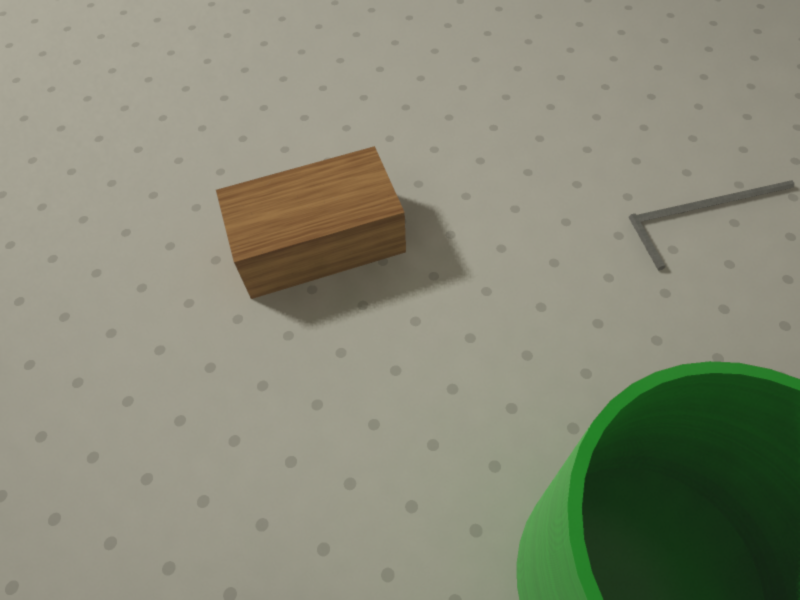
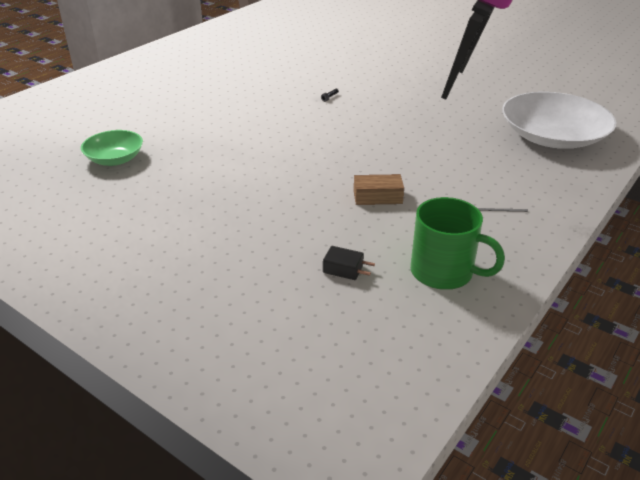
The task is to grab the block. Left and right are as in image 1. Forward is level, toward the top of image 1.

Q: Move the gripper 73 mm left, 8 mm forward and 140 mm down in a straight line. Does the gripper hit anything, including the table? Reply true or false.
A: false
